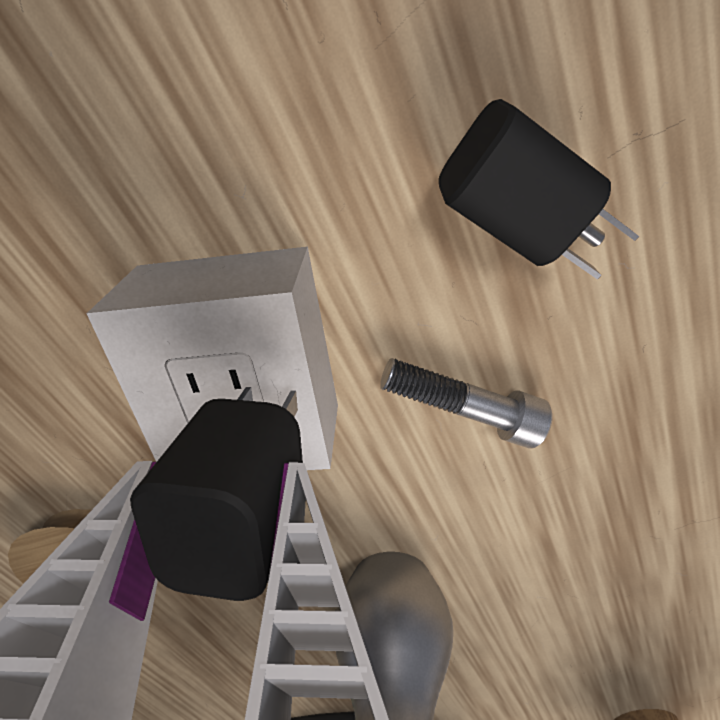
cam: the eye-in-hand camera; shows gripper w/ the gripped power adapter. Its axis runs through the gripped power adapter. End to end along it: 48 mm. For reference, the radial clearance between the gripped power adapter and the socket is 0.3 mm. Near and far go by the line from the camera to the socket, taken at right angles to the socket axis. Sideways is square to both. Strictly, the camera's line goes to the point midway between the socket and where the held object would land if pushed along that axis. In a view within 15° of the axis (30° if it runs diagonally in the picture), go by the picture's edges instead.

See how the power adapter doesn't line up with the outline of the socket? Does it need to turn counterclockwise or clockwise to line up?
counterclockwise
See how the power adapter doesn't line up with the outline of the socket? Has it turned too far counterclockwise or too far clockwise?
clockwise
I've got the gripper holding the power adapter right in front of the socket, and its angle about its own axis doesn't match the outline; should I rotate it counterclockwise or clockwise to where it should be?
Rotate it 6° counterclockwise.
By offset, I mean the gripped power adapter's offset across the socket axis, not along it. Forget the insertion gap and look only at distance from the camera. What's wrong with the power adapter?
Too close to the camera.
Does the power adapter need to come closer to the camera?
No.
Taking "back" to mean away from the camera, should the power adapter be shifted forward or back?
back
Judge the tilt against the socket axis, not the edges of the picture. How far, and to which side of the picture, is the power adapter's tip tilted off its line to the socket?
9° to the right
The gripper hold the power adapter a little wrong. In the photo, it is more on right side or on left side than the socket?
Right side
